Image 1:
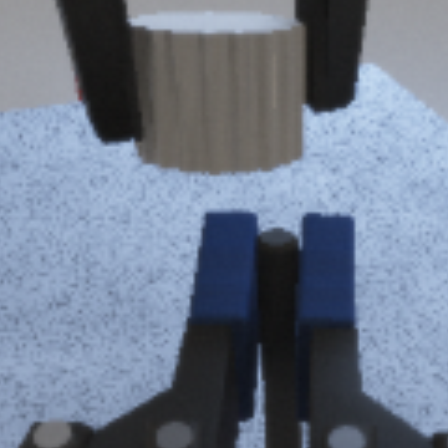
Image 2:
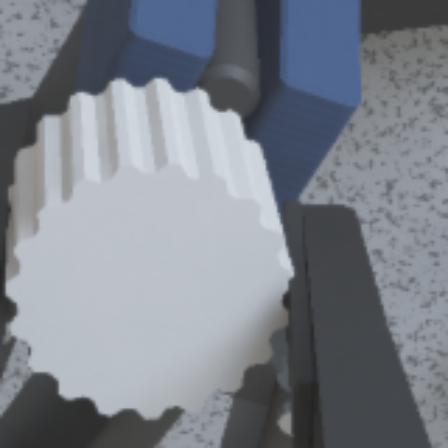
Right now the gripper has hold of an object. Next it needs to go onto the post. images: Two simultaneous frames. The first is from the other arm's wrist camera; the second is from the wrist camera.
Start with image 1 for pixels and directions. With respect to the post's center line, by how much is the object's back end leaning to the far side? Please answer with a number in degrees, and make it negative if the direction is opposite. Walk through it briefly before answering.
If it were straight, the object would be seen about 65° from end-on
It's seen about 76° from end-on
Its back end leans 76 - 65 = 11° to the far side, so its leading end points to the near side
Answer: 11
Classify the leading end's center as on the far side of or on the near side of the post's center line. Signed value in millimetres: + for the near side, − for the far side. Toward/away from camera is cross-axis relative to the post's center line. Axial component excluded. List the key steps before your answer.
Image 1: leading end at (221, 152), post at (276, 236)
Image 2: leading end at (139, 198), post at (225, 98)
Let g be the gap along the axis, d the offset away from image 1's camera, and s the offset to the right in image 1
s ≈ -7.5 mm
In image 1 it looks 11.9 mm out along the axis: 0.86 g + 0.51 d + 0.02 s = 11.9
In image 2 it looks 8.8 mm out along the axis: 0.56 g - 0.79 d + 0.25 s = 8.8
Solving: g = 15.5 mm, d = -2.5 mm
Answer: 2.5
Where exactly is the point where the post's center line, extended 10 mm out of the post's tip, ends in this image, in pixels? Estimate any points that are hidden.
(274, 177)
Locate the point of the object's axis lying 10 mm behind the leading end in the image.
(218, 79)
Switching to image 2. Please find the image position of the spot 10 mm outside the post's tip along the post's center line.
(226, 159)
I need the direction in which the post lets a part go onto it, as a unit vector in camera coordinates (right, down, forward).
[0.00, -0.49, 0.87]
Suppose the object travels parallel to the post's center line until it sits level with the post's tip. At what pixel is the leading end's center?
(143, 102)
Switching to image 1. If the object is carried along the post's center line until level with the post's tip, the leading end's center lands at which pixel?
(228, 246)
